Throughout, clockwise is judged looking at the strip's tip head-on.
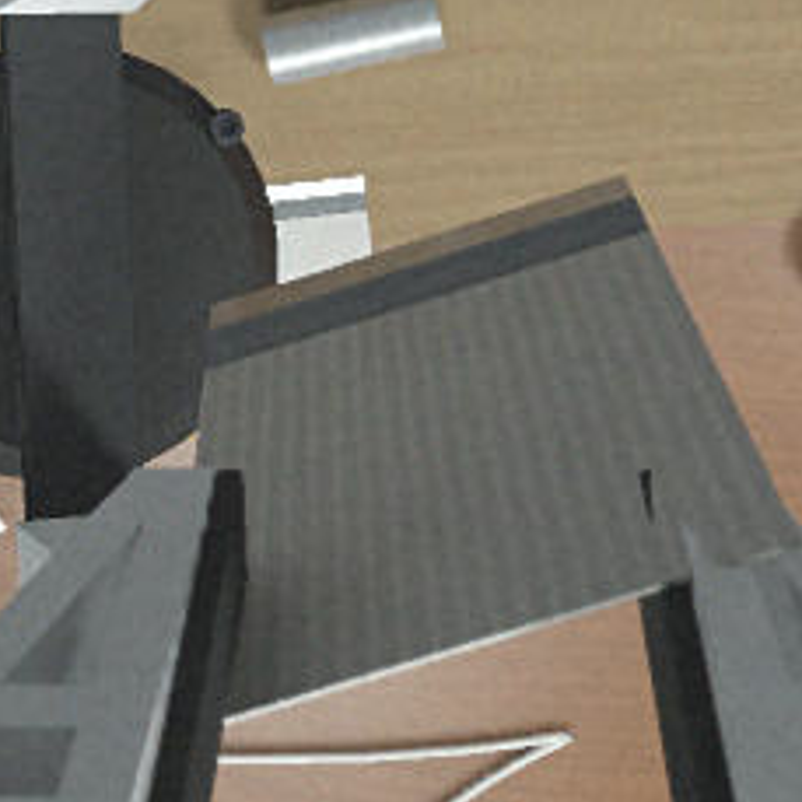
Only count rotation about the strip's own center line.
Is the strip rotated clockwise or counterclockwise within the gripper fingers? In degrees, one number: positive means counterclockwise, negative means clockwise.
-17
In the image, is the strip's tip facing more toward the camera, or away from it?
away
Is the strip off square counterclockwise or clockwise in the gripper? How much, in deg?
clockwise, 17°
